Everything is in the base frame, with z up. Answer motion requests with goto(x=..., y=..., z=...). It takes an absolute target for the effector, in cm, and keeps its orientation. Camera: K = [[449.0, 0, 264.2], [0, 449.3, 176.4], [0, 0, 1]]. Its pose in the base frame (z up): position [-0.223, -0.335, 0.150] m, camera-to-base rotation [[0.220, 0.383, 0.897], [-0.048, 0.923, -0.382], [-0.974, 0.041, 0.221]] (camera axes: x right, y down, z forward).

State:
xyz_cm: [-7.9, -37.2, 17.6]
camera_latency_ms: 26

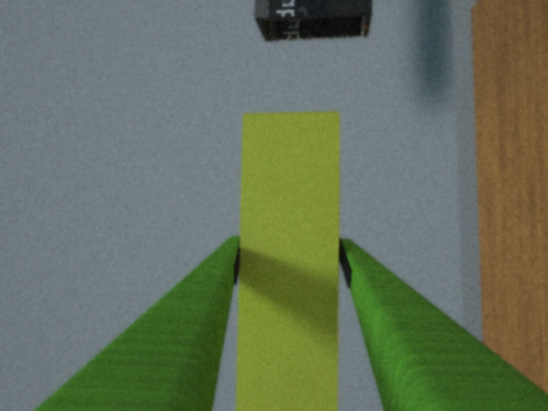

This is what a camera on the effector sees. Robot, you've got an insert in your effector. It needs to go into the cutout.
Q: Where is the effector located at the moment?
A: [-7.9, -37.2, 17.6]
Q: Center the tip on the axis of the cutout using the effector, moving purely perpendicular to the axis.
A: goto(x=-7.8, y=-37.2, z=17.0)
